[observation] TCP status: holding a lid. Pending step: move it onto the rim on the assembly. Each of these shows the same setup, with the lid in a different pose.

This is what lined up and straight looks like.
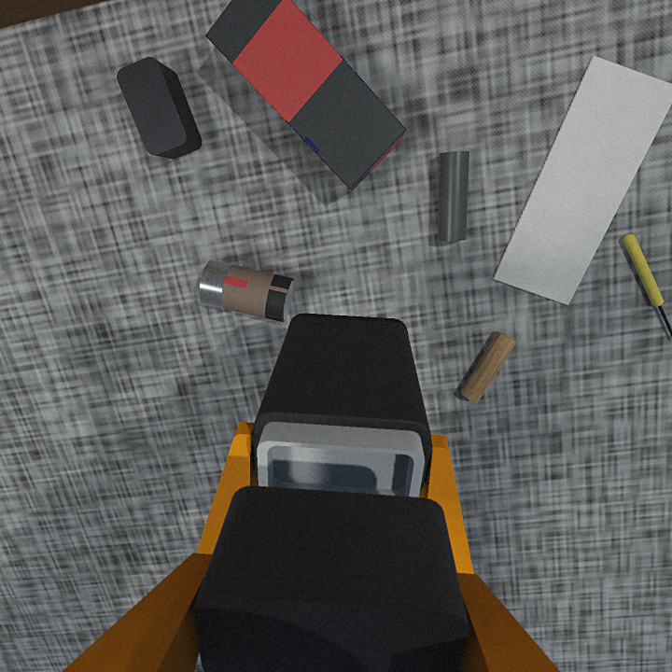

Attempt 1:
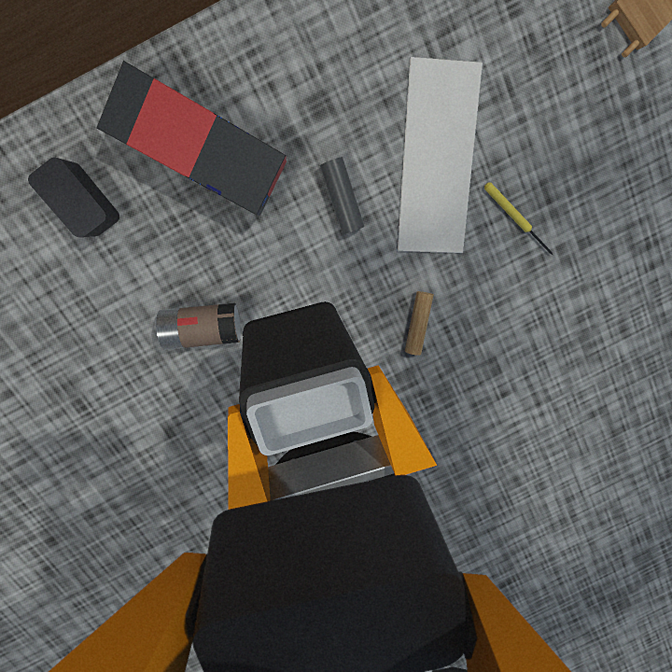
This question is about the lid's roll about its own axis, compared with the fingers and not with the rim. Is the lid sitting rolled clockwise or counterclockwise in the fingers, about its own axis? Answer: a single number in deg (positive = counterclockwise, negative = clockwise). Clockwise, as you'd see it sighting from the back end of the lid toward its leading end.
11
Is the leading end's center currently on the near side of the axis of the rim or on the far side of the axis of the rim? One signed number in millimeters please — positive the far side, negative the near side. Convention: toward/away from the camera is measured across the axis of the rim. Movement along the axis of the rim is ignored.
-9
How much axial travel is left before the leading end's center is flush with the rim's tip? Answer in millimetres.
68 mm

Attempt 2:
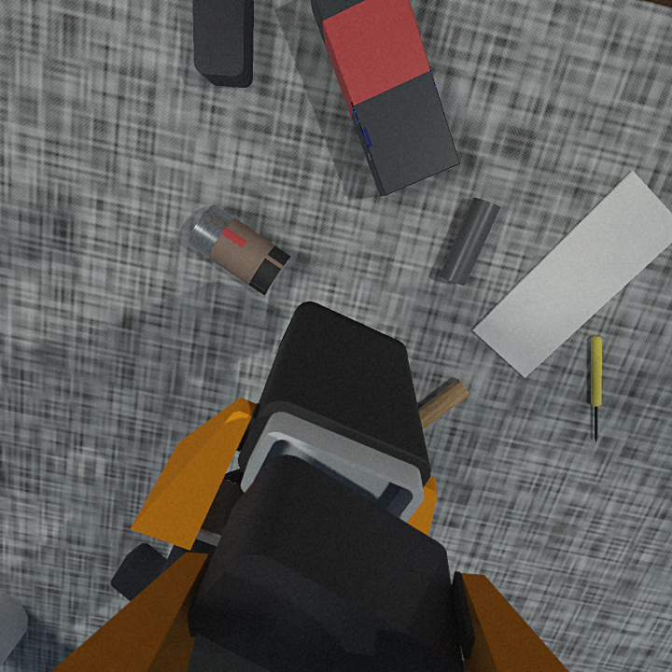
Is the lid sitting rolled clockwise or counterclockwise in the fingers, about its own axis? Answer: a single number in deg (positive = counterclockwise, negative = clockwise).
-32
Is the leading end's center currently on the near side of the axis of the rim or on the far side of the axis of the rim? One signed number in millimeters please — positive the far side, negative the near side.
1
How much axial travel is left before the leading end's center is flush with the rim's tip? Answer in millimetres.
13 mm

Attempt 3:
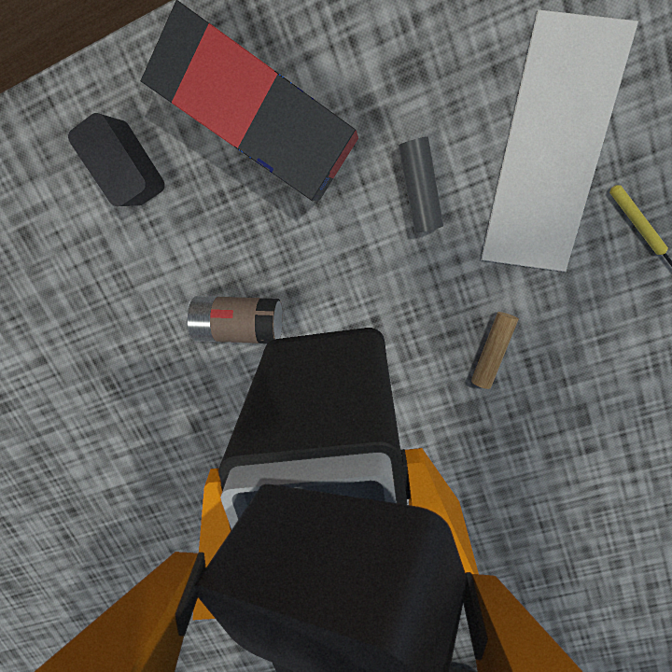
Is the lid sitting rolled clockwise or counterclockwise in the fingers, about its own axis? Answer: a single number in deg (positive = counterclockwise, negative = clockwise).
23
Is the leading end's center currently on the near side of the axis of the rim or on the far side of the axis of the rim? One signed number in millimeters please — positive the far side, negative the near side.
-8
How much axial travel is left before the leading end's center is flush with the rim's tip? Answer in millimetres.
12 mm

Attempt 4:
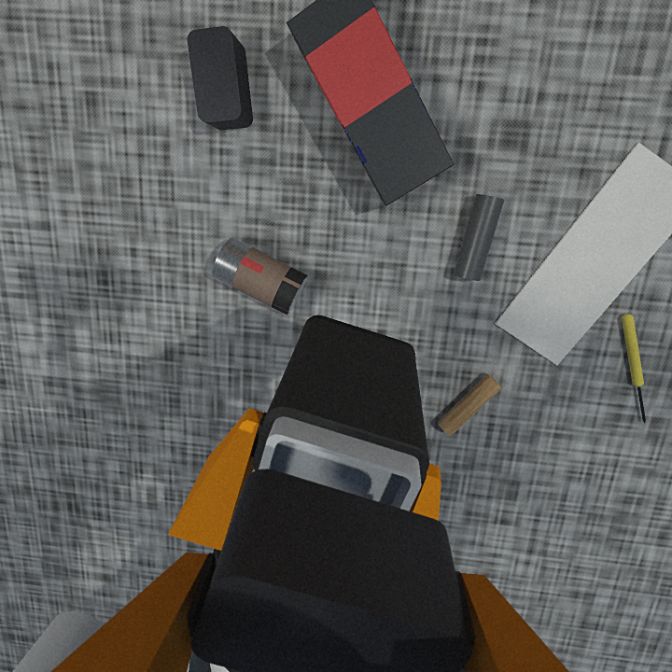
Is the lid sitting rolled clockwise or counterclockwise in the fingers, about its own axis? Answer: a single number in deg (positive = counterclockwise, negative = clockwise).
-17
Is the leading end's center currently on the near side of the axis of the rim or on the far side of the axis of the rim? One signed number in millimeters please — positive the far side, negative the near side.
-5
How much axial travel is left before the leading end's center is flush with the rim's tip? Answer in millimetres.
22 mm

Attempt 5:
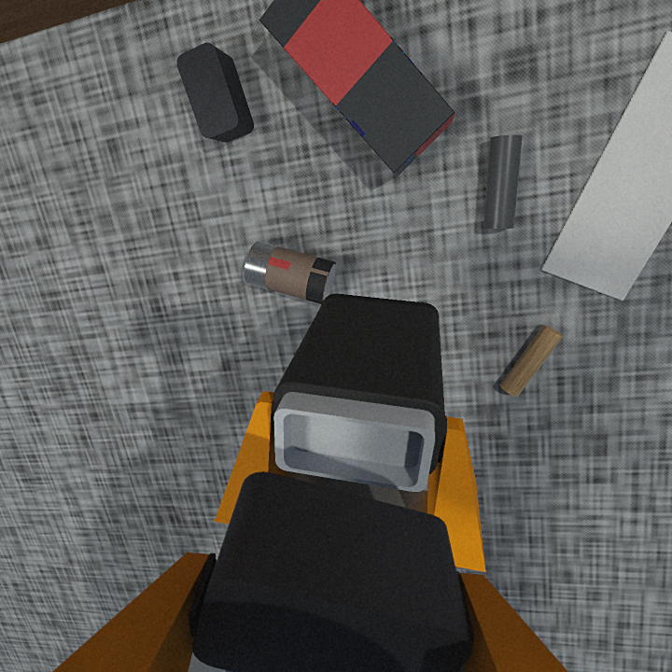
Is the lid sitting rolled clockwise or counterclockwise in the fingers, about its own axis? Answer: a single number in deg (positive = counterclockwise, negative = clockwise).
-14
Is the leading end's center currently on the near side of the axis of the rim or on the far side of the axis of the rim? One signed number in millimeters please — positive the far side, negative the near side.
4
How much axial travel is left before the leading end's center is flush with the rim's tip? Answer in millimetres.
27 mm

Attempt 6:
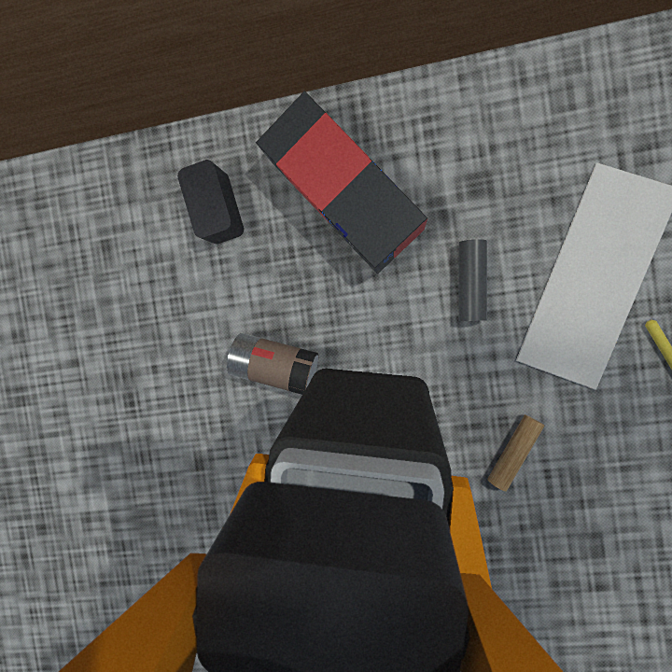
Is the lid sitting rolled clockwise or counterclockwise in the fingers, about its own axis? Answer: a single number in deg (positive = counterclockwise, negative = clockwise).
-1
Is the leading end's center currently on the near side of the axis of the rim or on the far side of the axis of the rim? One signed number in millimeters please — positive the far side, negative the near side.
2
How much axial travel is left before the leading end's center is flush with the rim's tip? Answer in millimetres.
11 mm
